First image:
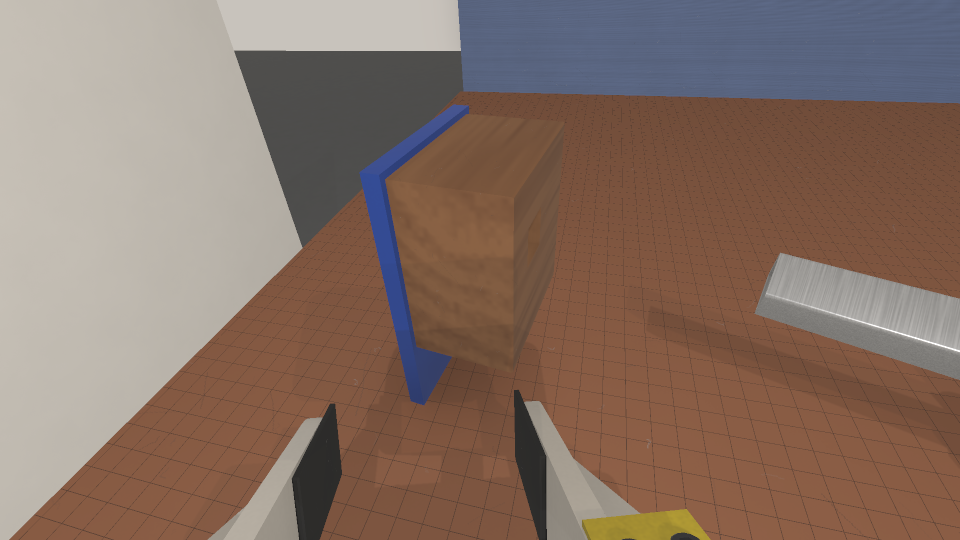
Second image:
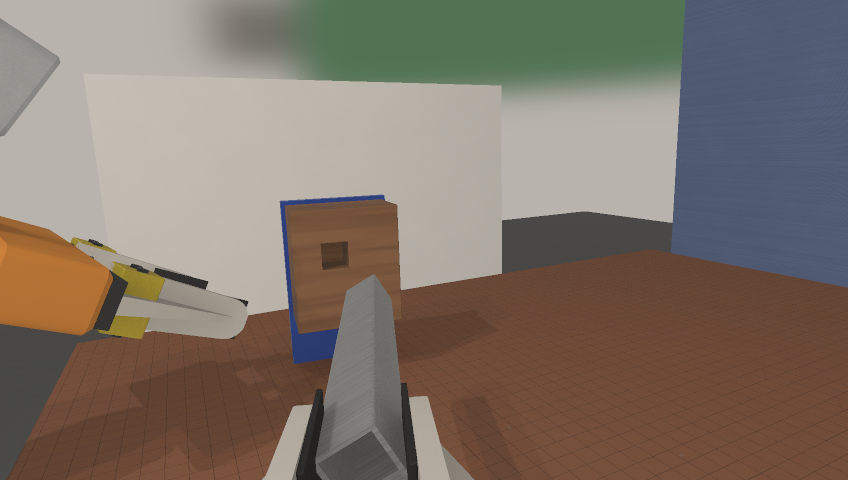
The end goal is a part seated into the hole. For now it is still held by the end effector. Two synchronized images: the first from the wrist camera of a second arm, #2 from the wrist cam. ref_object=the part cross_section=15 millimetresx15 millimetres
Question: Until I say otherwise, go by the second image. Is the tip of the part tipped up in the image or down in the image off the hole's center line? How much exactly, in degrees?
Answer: 0°
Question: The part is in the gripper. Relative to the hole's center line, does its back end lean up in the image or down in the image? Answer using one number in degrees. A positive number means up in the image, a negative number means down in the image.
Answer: 0
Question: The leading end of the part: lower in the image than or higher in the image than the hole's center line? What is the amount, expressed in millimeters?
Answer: 5 mm lower
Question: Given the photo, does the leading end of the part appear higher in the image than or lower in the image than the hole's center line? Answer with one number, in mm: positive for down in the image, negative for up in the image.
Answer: +5
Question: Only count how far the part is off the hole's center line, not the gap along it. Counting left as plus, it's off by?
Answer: -4 mm
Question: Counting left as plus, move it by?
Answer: 4 mm
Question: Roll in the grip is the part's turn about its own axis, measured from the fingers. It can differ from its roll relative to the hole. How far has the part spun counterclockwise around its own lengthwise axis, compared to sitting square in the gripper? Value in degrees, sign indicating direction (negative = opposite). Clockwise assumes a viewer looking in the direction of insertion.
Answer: +29
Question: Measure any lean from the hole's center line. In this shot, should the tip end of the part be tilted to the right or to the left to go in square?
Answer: It should be tilted to the left.
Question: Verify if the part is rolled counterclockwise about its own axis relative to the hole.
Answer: yes
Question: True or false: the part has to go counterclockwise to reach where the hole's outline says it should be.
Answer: False.
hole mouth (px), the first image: [534, 237]
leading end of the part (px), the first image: [766, 284]
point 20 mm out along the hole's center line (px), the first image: [594, 247]
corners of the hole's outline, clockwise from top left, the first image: [541, 206], [539, 244], [527, 268], [528, 229]
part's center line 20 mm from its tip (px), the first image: [849, 307]
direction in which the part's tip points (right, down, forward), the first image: [-0.82, -0.31, 0.48]
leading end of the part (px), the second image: [369, 296]
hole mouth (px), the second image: [335, 255]
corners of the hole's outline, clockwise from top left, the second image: [320, 243], [347, 241], [349, 267], [322, 270]
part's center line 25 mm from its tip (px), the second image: [368, 314]
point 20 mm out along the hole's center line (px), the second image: [341, 262]
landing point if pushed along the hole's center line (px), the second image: [341, 263]
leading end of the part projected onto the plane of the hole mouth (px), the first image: [536, 244]
